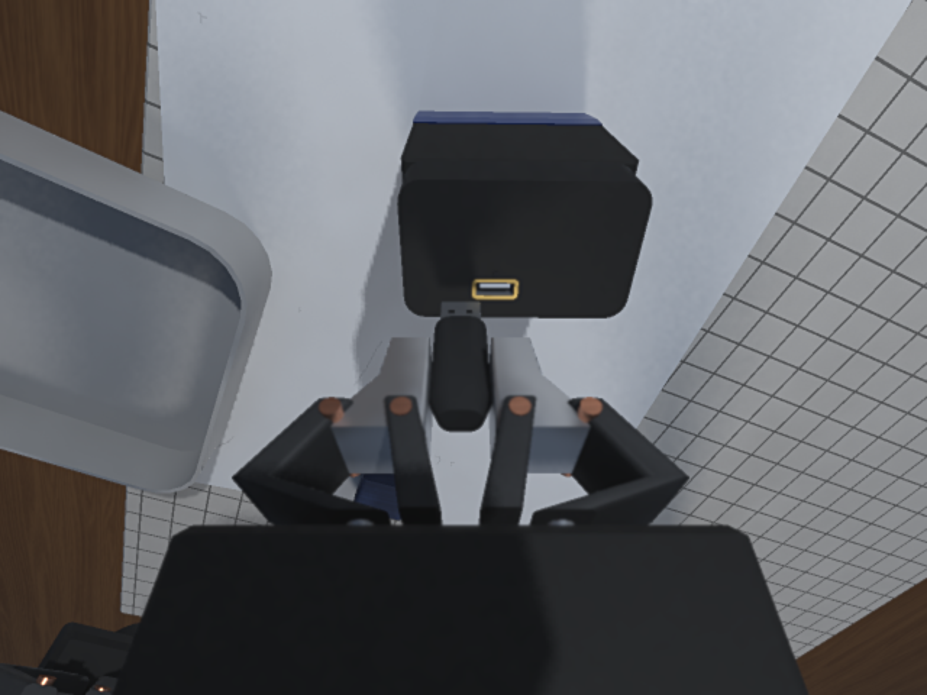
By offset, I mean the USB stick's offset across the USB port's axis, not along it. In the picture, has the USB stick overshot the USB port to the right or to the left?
It has overshot to the left.
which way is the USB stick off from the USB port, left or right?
left
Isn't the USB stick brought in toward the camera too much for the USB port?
No
